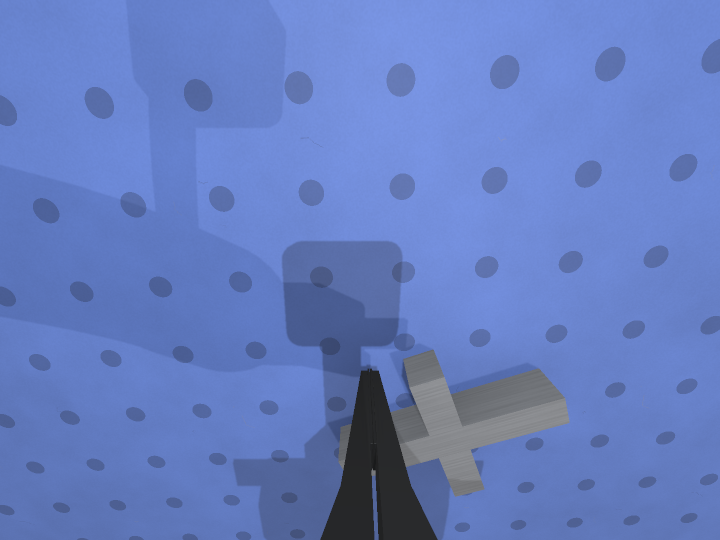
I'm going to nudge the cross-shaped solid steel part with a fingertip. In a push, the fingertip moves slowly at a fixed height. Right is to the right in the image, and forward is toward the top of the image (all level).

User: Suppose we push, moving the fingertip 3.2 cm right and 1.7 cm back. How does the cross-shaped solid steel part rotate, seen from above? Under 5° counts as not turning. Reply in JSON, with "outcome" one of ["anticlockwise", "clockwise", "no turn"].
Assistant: {"outcome": "clockwise"}

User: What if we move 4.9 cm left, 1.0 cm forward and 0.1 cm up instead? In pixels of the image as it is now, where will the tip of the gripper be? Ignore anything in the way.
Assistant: (259, 362)
